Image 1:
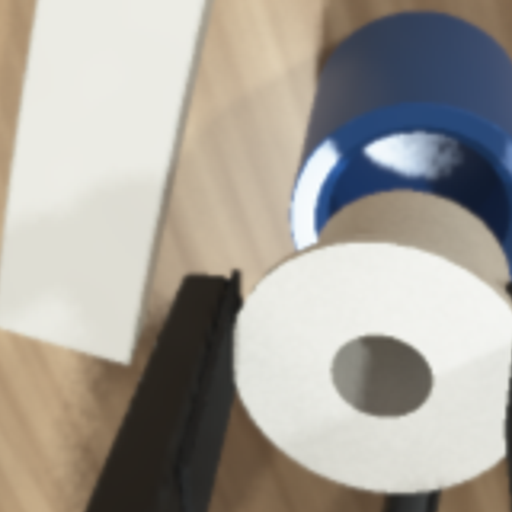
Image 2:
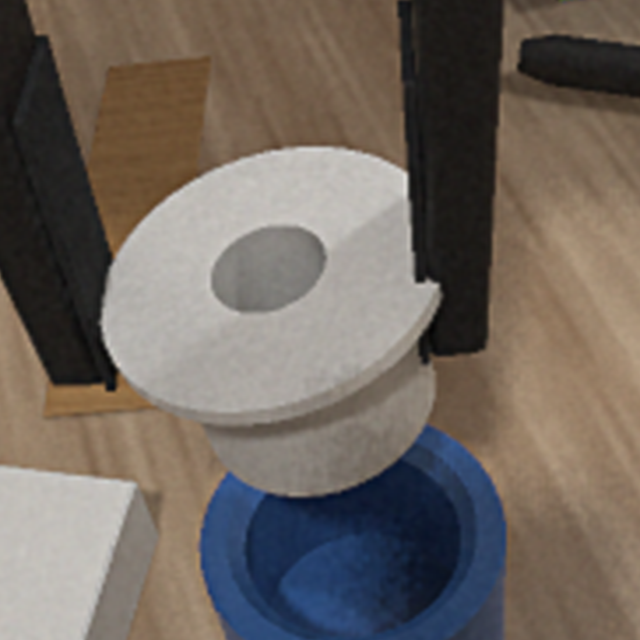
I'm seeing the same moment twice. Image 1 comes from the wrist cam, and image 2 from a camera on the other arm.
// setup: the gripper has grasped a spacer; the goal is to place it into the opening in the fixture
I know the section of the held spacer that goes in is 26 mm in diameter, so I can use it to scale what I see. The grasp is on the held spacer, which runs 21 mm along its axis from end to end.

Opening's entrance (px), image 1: [419, 222]
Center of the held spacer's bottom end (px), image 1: [409, 280]
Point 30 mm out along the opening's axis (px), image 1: [418, 337]
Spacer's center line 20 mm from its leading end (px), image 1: [383, 370]
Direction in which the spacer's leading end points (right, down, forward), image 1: [0.16, -0.35, 0.92]
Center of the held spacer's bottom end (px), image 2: [319, 397]
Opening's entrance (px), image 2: [350, 531]
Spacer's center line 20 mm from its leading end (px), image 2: [271, 276]
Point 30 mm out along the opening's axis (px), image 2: [325, 379]
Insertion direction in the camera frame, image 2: [-0.03, 0.56, 0.83]
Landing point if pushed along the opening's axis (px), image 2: [338, 507]
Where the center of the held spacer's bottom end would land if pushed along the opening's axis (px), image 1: [410, 200]
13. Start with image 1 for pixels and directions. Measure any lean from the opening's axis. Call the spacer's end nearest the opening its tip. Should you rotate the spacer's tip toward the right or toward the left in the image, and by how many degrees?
Toward the left, 8°
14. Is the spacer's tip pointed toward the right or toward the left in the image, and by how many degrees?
Toward the right, 8°
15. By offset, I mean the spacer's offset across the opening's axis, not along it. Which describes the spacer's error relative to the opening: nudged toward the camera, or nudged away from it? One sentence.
It's nudged toward the camera.
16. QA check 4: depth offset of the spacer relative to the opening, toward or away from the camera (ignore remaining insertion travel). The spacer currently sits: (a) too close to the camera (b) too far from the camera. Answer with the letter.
a
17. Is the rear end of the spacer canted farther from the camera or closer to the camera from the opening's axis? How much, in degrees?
0 degrees
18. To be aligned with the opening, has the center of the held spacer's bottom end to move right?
Yes
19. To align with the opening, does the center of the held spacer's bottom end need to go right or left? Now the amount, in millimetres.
Right, 1 mm
